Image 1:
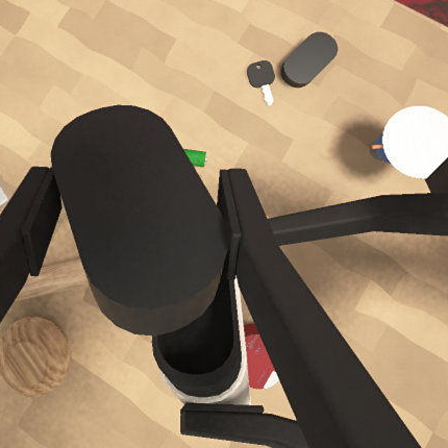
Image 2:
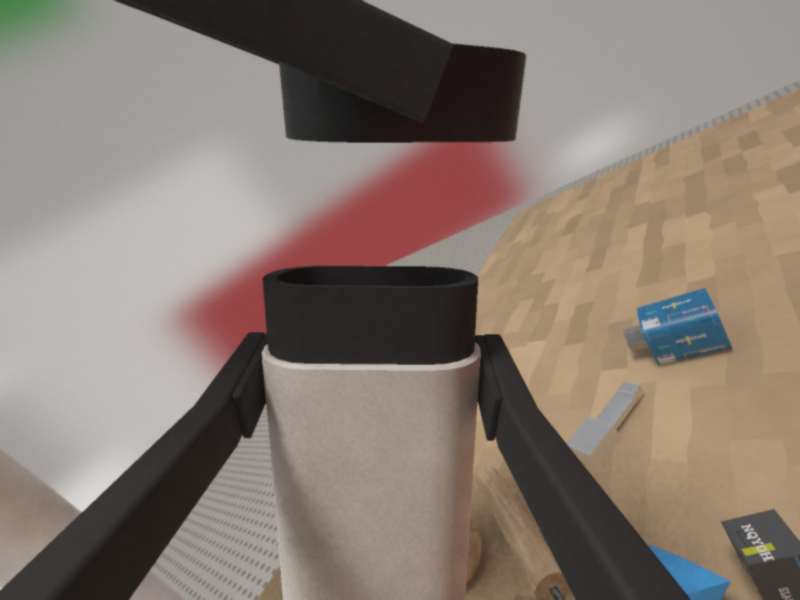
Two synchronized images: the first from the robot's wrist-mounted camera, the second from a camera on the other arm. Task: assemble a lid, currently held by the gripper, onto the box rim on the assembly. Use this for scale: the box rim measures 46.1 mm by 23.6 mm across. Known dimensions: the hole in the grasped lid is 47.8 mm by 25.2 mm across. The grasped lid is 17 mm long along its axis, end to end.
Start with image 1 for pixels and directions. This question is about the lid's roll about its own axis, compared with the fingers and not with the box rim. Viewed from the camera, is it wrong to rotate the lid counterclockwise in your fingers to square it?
Yes
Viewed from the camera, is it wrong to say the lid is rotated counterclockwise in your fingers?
No
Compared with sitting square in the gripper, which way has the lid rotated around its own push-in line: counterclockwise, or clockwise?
It has rotated counterclockwise, by 24 degrees.
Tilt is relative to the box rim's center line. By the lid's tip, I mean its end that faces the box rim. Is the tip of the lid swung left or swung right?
It's swung left.
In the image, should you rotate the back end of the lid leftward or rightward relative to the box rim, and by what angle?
Leftward, 9°
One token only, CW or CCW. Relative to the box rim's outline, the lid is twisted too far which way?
CCW
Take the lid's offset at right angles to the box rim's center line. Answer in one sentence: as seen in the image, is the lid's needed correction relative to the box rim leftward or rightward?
Its needed correction is rightward.
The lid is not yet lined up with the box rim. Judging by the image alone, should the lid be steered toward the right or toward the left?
Toward the right
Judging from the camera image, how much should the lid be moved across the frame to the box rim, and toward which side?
7 mm toward the right
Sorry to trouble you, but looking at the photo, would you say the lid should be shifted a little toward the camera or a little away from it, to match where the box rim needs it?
toward
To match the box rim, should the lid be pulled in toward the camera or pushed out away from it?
Pulled in
